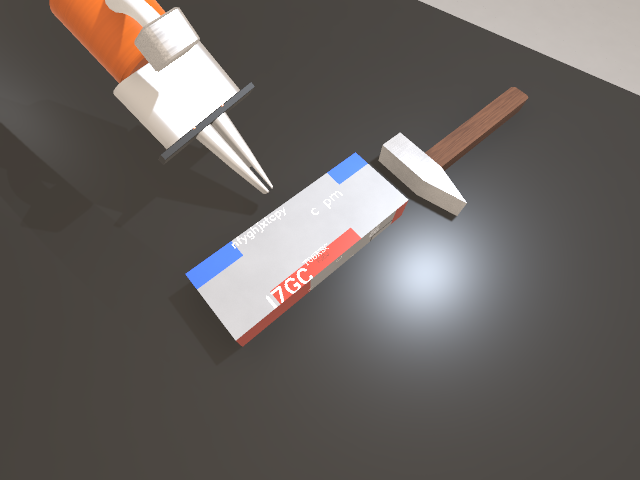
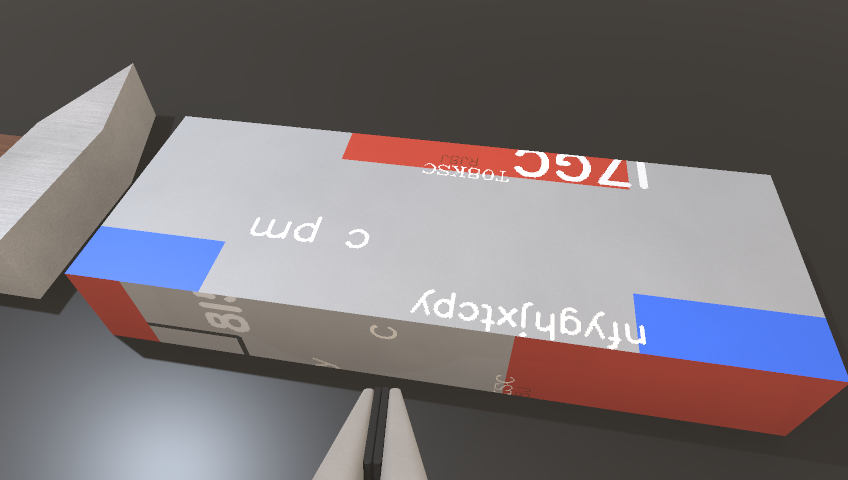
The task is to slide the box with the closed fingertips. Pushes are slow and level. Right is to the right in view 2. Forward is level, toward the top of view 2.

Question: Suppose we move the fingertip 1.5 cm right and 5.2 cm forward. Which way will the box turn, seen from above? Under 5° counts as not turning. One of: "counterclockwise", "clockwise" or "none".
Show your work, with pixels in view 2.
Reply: The push goes from [382, 409] to [440, 244].
In view 2, it goes mostly up.
The center of mass is at [444, 254]. Projected to the push's height, it's at [445, 229].
The push's line passes through the center of mass.
Pushing up, through the center of mass, slides it with almost no turn.
Answer: none
